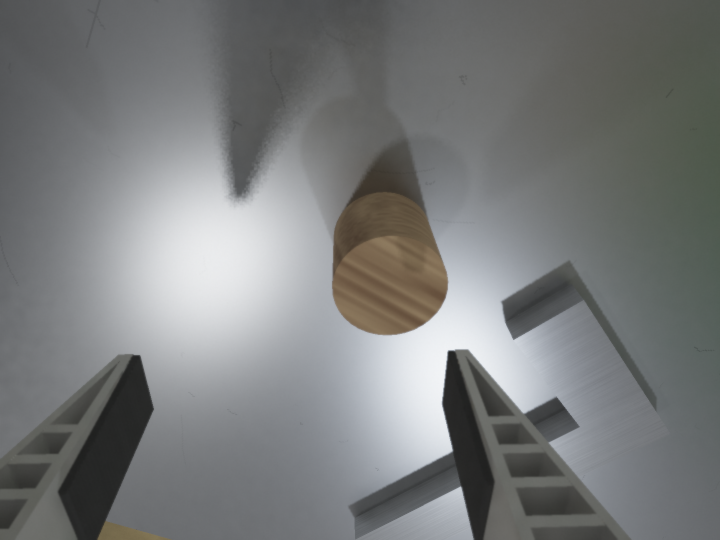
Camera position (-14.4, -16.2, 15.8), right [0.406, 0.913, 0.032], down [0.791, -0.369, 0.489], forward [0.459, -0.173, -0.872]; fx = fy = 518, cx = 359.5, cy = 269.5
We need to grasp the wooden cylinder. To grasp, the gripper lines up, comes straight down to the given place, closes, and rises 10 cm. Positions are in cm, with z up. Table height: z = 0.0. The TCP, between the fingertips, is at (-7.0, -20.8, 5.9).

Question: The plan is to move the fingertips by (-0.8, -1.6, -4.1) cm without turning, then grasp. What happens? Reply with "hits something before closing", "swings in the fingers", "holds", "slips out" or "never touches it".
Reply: hits something before closing

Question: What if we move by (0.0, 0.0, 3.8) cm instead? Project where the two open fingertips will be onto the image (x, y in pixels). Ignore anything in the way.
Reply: (78, 526) and (480, 516)

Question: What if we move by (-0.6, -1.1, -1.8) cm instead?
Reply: (121, 336) and (387, 332)

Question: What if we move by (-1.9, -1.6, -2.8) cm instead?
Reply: (94, 286) and (353, 284)

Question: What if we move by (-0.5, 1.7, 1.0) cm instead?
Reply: (187, 370) and (518, 365)
